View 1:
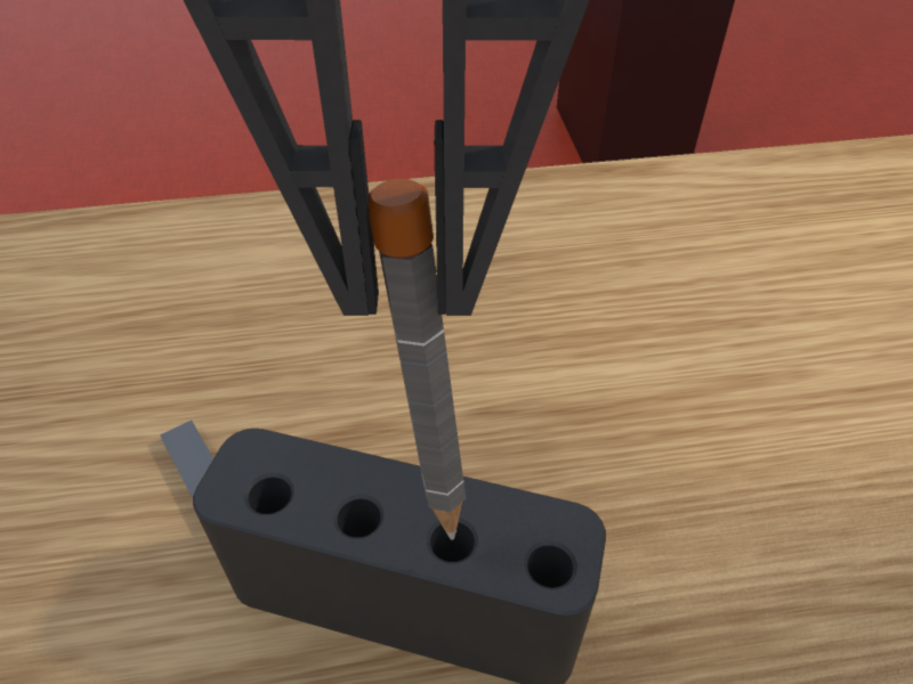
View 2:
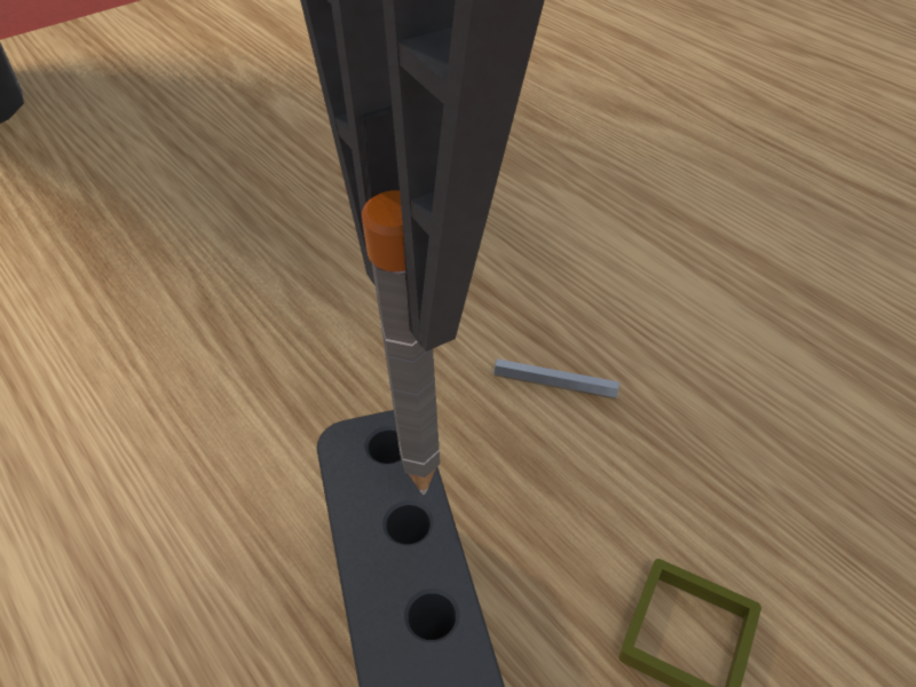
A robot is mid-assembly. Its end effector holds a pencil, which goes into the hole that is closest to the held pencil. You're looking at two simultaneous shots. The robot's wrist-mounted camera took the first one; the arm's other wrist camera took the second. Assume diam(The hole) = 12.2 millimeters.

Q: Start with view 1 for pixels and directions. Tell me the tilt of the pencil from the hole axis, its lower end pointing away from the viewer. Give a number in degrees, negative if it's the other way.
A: -4

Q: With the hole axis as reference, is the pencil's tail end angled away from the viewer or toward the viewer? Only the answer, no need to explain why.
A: Away

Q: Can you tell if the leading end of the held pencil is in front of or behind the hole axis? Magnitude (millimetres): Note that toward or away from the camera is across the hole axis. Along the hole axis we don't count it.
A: 5.3 mm in front

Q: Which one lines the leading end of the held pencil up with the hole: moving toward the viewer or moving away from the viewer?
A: Away

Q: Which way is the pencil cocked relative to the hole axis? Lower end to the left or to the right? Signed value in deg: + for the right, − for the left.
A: 5

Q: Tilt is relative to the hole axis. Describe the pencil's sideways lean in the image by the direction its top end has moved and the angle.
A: Left, 5°
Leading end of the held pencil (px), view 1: x=452, y=537
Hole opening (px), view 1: x=452, y=539
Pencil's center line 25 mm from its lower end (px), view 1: x=442, y=478
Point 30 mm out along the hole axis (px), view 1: x=452, y=479
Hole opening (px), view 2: x=408, y=522
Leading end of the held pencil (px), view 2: x=423, y=492
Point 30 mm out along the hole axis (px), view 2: x=402, y=460
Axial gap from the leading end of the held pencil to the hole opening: 10.9 mm
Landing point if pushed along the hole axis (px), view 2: x=424, y=513
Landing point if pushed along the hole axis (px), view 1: x=452, y=557

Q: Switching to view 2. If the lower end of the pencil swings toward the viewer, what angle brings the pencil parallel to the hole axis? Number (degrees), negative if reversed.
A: 6

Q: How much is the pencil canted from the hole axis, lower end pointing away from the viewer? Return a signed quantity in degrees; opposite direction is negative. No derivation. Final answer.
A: 6
